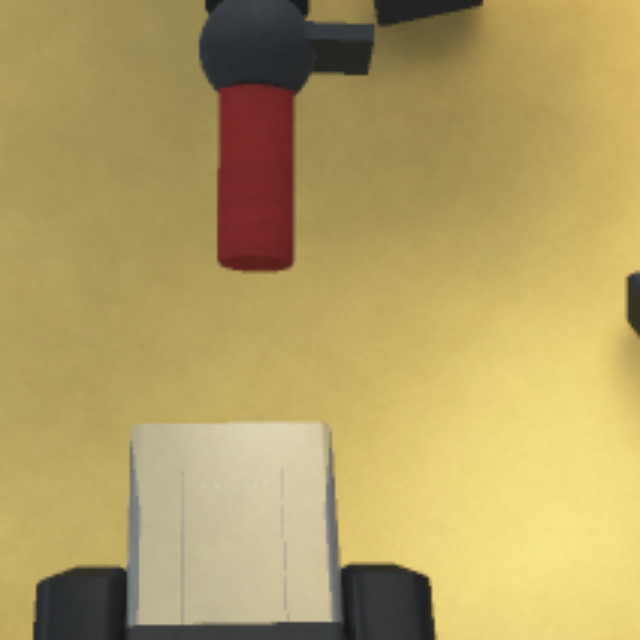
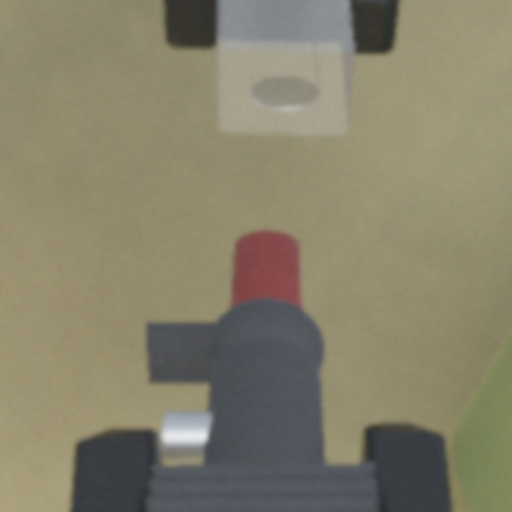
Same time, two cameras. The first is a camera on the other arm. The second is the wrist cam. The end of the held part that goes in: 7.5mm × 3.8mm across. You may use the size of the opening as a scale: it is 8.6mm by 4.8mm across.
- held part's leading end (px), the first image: (255, 264)
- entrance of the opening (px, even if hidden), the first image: (232, 468)
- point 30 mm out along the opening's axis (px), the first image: (227, 220)
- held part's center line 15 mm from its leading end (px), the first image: (256, 124)
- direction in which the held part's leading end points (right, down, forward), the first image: [0.00, 0.98, -0.21]
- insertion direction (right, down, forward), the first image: [0.05, 0.86, -0.51]
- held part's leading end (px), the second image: (267, 244)
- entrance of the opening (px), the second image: (285, 93)
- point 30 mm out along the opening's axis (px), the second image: (292, 267)
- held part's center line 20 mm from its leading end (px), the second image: (265, 333)
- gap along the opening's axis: 25.3 mm
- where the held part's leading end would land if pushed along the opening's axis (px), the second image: (263, 100)
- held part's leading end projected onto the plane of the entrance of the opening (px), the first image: (262, 476)
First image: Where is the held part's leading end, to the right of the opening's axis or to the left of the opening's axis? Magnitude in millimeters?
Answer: 2.7 mm right
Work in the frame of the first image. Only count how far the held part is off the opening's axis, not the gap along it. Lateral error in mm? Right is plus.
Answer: 2.7 mm
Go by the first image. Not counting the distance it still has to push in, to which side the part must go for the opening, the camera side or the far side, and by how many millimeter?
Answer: To the camera side, 1.2 mm.
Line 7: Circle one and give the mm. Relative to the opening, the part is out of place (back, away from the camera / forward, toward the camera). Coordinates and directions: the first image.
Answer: Back, away from the camera, 1.2 mm
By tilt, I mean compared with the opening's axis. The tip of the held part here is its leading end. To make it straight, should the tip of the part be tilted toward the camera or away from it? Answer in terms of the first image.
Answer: The tip should be tilted 19° toward the camera.
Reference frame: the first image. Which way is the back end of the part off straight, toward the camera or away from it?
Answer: Toward the camera, by 19°.
